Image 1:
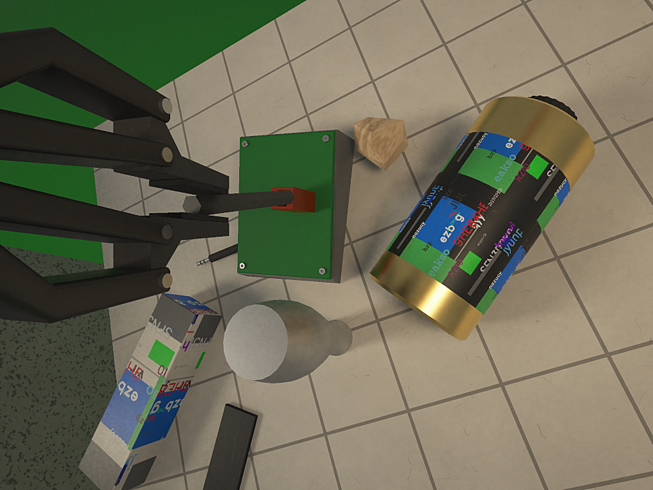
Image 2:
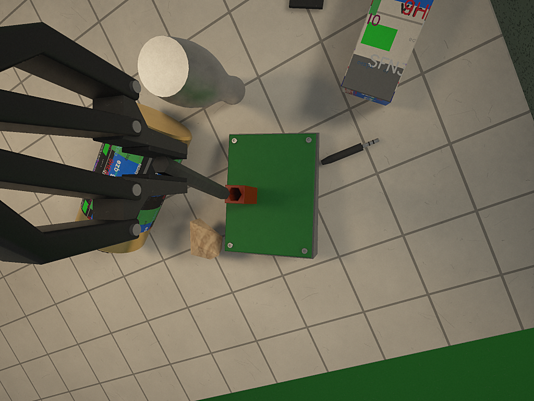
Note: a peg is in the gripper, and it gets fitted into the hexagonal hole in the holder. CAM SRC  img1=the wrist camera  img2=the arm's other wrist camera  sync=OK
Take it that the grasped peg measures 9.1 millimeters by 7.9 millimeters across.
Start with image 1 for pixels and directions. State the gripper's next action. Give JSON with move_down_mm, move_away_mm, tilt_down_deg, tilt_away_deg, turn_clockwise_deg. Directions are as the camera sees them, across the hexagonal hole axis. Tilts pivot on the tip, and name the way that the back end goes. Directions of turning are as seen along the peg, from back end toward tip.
{"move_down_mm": 1.1, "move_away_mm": 5.9, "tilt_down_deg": -8, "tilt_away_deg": 1, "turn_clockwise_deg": 2}
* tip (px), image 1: (287, 197)
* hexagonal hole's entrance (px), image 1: (282, 198)
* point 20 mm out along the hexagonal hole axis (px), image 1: (264, 194)
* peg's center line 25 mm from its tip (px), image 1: (265, 199)
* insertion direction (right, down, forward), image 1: [0.35, -0.02, 0.94]
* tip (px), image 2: (224, 193)
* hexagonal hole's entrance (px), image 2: (234, 194)
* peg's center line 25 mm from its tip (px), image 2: (209, 187)
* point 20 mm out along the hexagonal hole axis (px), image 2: (223, 193)
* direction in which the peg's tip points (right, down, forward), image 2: [0.23, 0.16, 0.96]
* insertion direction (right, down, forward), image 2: [0.24, 0.02, 0.97]
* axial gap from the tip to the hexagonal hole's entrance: 4.8 mm
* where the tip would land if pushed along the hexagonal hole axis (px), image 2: (226, 194)
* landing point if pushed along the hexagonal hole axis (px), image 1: (291, 197)
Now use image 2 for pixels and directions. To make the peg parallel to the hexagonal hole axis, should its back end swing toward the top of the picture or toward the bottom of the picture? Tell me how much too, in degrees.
8° down
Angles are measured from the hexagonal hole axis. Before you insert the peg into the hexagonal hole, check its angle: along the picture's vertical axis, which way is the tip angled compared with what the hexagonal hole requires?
Down
